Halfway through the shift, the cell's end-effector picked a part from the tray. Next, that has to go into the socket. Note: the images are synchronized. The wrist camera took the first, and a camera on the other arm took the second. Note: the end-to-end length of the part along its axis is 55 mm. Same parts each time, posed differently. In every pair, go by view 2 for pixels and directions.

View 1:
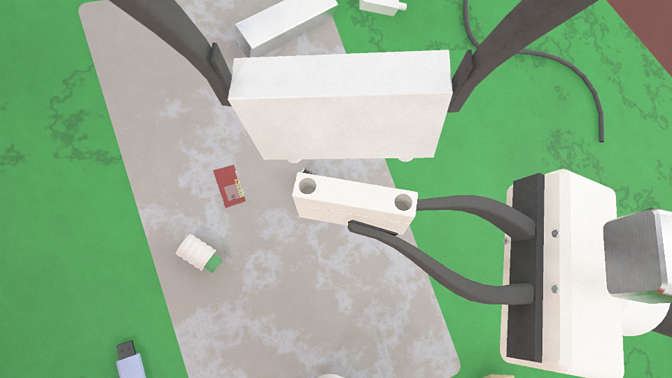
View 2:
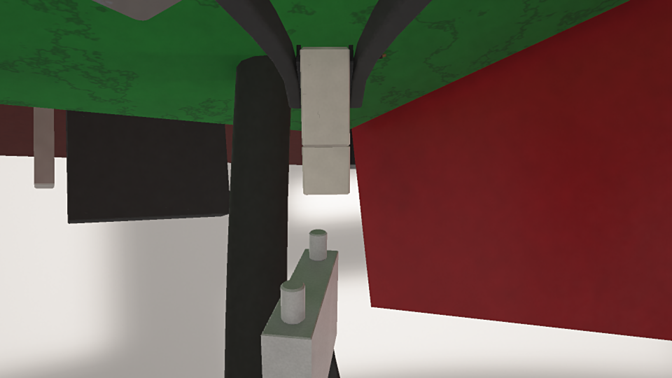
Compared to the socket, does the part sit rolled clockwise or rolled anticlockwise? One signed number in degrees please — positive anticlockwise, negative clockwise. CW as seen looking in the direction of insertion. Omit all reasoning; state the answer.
9
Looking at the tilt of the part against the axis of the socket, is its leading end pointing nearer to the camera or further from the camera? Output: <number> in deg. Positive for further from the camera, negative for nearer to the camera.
-5
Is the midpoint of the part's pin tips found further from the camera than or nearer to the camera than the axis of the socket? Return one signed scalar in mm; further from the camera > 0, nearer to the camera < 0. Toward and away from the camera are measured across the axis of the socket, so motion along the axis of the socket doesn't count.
4.9
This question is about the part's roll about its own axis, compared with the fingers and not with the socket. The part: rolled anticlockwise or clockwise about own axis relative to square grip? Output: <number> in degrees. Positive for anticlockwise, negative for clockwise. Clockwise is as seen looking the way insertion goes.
0
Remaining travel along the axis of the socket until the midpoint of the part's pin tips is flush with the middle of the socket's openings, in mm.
28.0 mm

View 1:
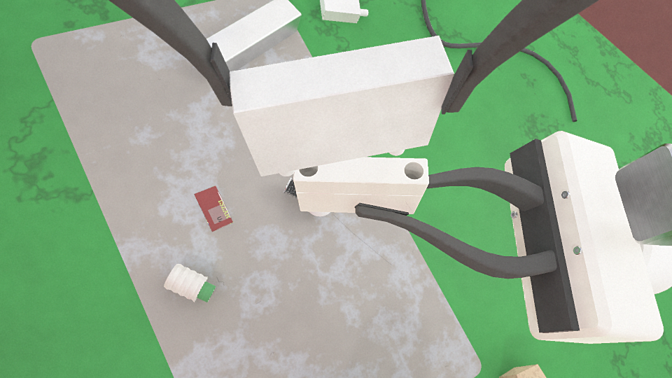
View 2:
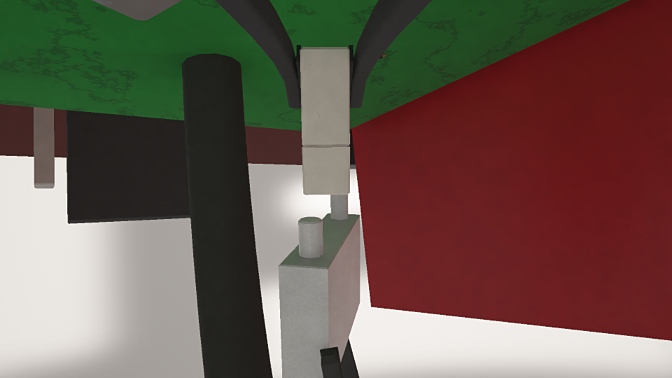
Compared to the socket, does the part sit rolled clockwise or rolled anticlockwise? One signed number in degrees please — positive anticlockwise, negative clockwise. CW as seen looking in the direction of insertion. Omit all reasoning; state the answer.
13
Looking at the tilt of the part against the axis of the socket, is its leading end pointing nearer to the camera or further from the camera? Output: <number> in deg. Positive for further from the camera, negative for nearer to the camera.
-1
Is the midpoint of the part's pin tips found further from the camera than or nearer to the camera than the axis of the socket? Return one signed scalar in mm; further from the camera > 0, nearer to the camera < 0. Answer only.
8.7
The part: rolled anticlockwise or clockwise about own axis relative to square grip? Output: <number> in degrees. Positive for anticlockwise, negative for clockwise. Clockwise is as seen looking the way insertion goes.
13
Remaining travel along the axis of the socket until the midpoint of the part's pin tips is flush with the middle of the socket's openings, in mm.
9.9 mm

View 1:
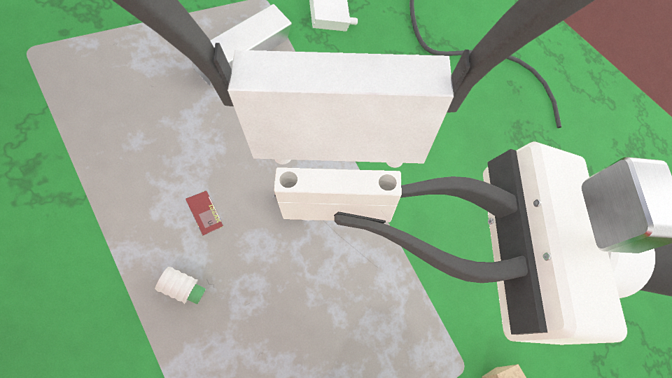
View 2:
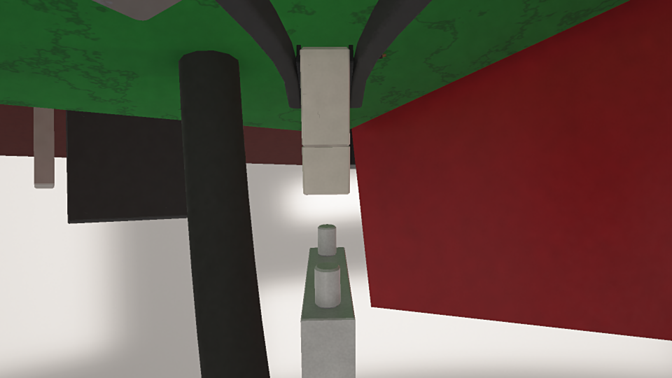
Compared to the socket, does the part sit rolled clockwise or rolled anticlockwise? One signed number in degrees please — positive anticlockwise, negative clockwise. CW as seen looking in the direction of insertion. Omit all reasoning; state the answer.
0
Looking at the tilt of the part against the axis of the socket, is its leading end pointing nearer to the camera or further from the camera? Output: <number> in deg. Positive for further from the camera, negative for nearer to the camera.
0
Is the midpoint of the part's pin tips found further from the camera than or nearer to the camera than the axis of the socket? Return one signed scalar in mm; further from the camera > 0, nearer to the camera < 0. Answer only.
0.0
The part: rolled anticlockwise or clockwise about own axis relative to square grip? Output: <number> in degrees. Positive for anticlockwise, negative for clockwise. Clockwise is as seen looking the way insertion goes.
0
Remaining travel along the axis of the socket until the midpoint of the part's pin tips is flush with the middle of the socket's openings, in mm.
22.4 mm

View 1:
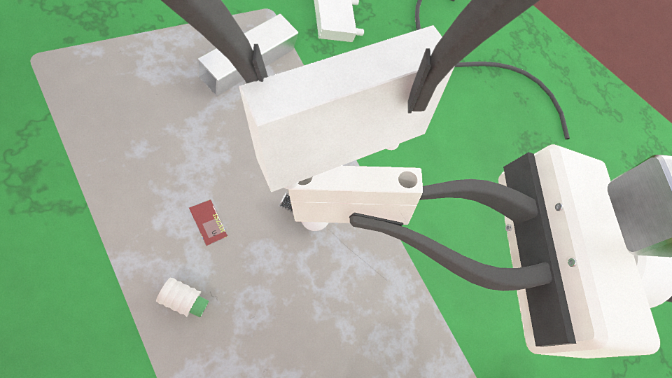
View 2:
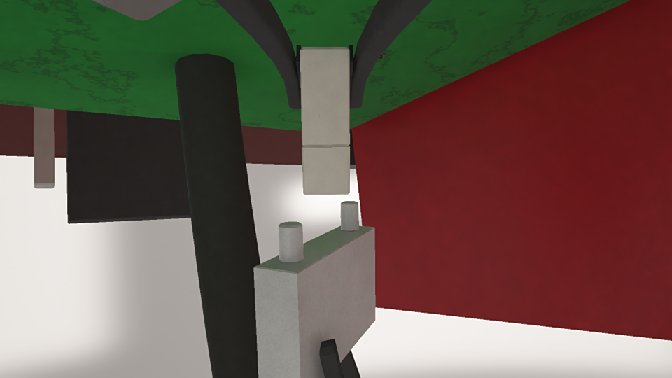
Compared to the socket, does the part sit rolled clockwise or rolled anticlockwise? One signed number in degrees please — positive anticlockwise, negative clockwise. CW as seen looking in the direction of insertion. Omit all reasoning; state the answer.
27
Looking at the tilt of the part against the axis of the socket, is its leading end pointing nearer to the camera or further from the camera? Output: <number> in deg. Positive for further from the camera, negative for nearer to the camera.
2
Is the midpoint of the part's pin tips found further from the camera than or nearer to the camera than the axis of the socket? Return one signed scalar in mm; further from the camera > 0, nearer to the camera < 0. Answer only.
6.6
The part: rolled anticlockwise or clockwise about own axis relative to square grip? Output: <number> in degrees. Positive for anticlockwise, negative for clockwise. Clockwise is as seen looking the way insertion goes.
27
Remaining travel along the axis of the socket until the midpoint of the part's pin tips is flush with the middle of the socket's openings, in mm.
12.4 mm

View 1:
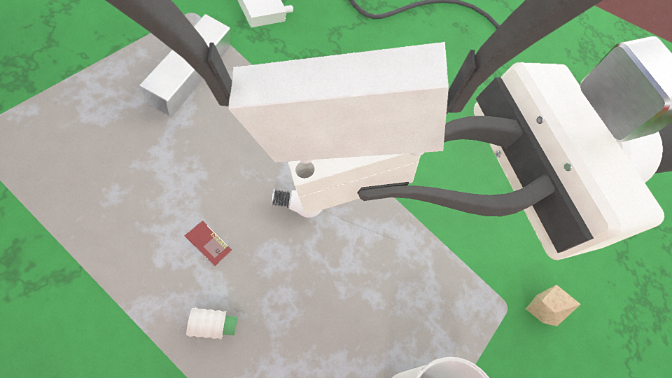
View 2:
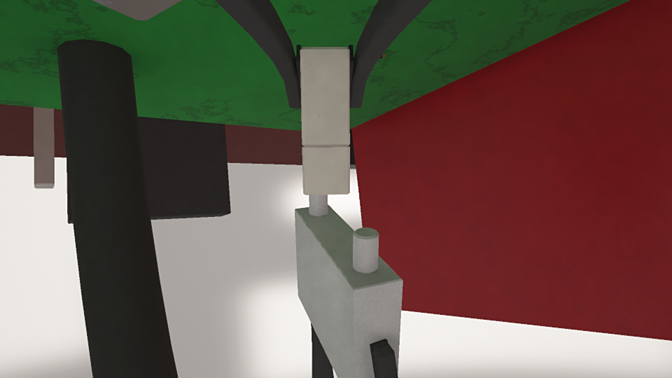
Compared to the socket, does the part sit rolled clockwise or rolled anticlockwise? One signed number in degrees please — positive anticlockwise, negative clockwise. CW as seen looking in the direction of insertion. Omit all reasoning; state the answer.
-18
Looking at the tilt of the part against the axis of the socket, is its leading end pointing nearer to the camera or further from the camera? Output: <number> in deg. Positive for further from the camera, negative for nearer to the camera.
-9
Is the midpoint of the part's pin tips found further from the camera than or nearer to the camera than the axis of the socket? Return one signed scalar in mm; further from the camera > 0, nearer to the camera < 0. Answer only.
-1.0
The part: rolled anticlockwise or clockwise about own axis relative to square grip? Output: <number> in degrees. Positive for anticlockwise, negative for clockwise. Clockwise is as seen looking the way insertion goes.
0
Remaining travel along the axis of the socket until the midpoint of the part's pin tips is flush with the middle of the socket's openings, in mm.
8.8 mm
